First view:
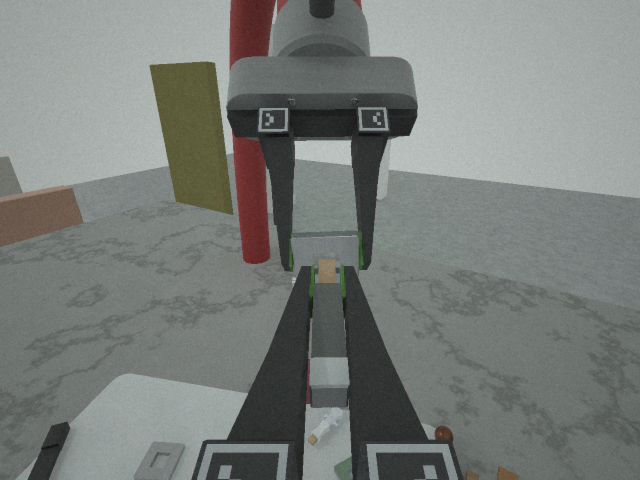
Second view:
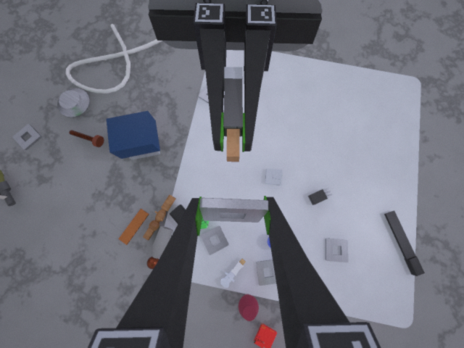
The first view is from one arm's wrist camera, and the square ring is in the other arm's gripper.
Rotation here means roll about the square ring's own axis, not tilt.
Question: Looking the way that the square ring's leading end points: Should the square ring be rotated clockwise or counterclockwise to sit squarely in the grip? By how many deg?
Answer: 3° counterclockwise

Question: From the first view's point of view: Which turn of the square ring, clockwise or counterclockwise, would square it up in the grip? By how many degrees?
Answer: 3° clockwise

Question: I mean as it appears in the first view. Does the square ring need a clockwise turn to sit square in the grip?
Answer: yes
